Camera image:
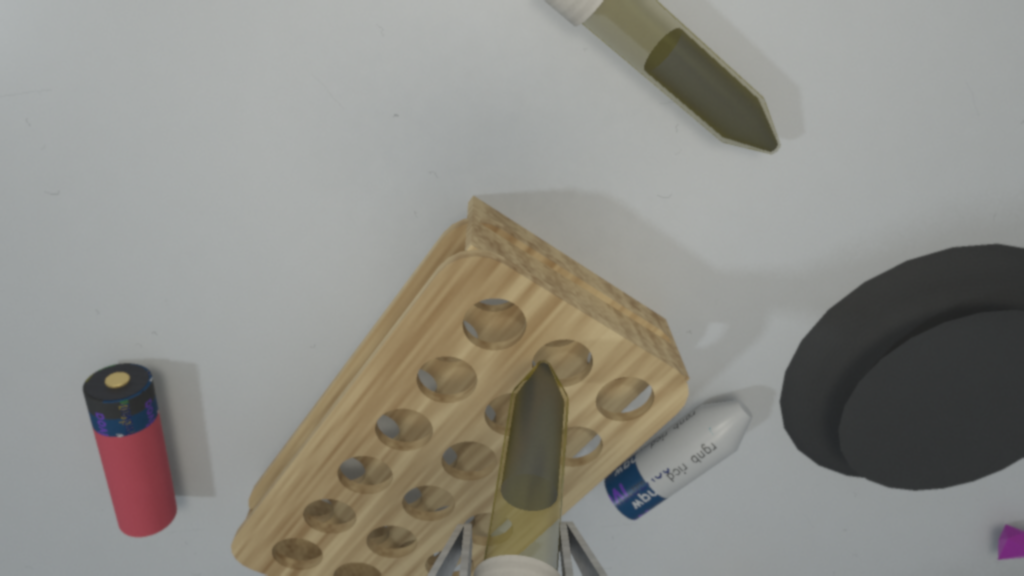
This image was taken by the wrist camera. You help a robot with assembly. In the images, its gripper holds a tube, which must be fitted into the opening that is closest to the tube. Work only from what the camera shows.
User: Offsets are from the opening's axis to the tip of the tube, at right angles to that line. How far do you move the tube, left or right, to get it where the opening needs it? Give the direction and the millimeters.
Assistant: 5 mm right
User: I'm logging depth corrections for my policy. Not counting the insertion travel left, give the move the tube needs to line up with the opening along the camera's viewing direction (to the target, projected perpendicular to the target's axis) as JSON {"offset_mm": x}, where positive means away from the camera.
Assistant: {"offset_mm": 2}
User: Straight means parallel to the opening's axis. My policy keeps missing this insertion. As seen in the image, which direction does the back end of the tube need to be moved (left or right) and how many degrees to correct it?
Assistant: Right, 8.8 degrees
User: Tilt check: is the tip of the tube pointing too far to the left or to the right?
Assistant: right
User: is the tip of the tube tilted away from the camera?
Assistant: no
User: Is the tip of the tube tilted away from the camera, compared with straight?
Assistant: No
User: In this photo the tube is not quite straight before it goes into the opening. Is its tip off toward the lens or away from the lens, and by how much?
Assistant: Toward the lens, 1.9°
